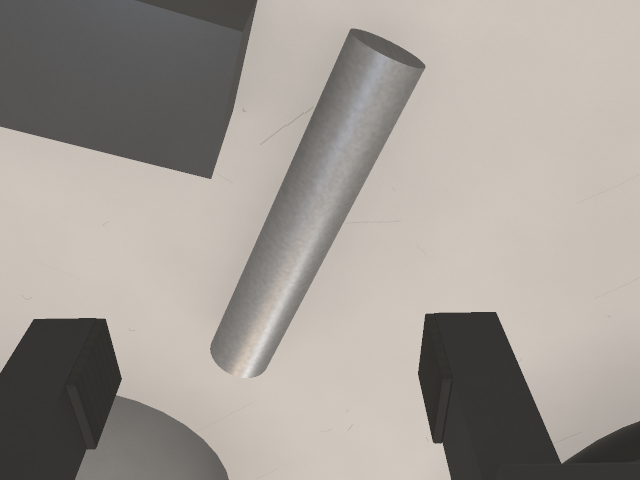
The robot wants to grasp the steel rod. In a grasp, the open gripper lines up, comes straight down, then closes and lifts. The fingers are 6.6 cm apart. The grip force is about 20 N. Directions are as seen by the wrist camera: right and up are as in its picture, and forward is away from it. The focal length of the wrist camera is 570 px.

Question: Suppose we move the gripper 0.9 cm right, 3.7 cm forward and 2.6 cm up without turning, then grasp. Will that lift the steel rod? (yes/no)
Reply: no

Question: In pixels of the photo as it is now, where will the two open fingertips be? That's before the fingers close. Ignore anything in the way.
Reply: (194, 231) and (430, 228)

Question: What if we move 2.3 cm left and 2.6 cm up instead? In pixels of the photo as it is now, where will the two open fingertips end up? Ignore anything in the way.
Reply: (7, 228) and (313, 224)

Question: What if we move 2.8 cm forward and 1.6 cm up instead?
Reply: (151, 266) and (401, 263)

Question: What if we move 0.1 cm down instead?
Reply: (114, 353) and (421, 348)

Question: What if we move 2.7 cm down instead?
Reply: (114, 472) and (421, 467)
